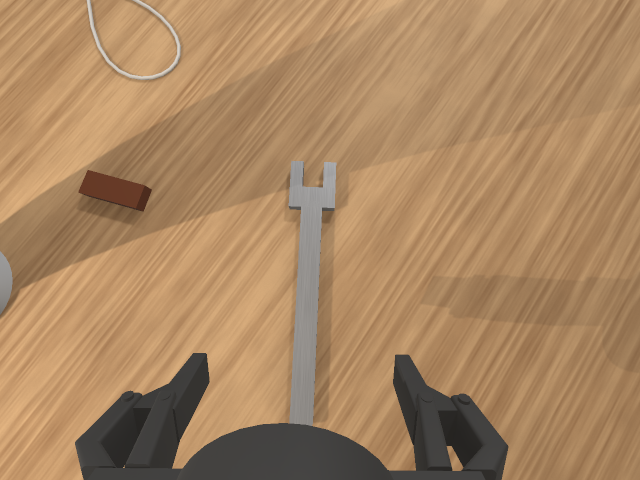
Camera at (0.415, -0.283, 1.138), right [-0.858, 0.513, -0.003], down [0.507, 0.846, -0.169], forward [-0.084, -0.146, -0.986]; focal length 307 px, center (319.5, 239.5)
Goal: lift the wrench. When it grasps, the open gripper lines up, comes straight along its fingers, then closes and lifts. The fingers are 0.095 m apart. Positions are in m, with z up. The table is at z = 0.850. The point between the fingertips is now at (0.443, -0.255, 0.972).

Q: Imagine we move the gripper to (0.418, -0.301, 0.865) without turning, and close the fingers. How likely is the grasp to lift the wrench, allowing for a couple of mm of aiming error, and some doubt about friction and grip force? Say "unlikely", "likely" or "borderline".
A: borderline
